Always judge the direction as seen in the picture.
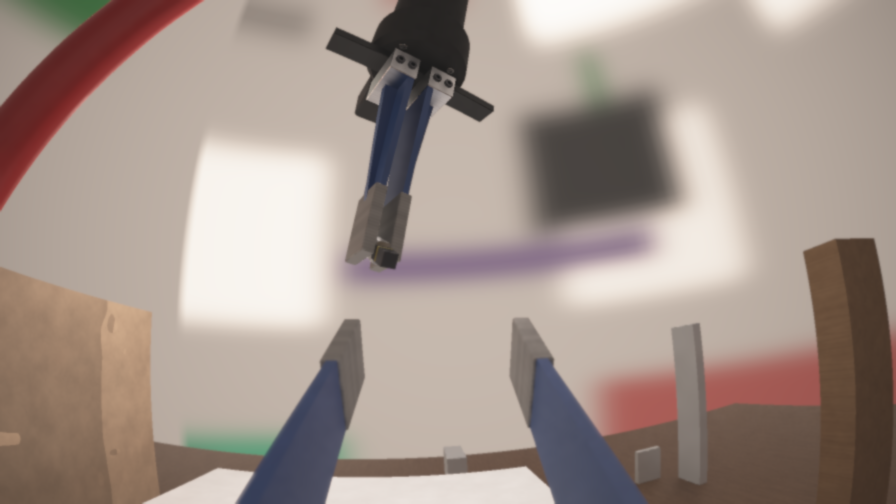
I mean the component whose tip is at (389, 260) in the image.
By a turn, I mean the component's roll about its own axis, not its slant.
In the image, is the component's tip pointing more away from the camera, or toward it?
Toward
